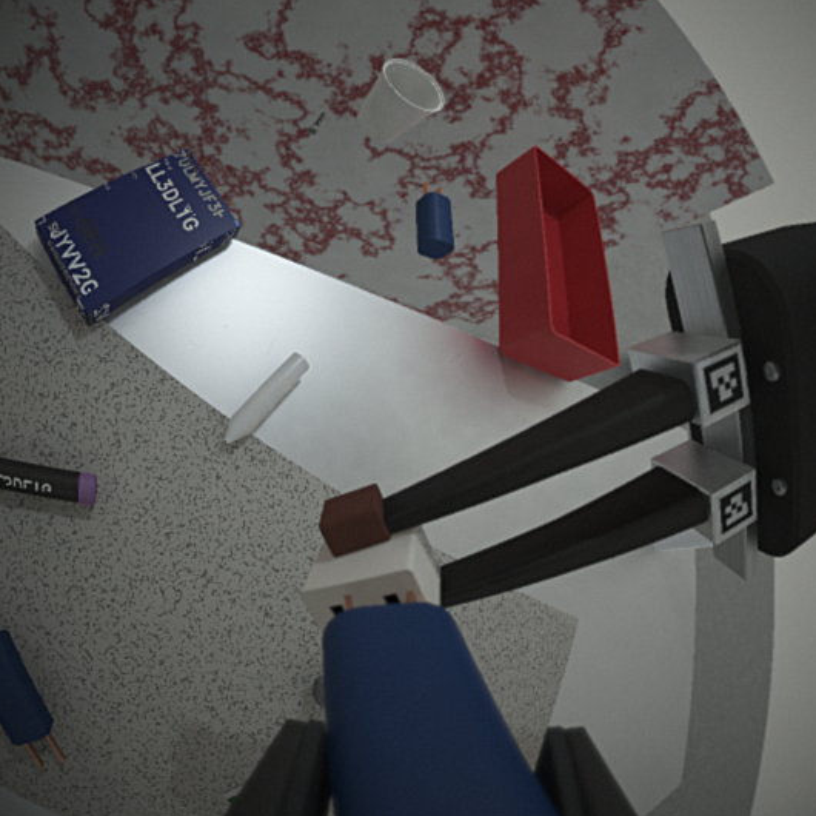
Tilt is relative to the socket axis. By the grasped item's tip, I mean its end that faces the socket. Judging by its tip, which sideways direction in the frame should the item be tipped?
Right

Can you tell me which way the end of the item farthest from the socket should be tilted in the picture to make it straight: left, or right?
Left

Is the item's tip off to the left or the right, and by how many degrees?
The left, 12°

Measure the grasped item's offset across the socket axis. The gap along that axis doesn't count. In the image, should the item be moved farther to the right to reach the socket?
No

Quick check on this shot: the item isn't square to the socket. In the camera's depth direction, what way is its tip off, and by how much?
Away from the camera, 9°

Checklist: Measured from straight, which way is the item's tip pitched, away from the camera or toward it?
The tip is pitched 9° away from the camera.

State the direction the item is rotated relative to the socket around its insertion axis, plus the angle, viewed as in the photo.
clockwise, 20°

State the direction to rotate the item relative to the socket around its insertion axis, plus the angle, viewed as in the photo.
counterclockwise, 20°

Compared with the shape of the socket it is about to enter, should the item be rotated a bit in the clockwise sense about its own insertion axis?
No

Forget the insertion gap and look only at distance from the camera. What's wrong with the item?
Too close to the camera.
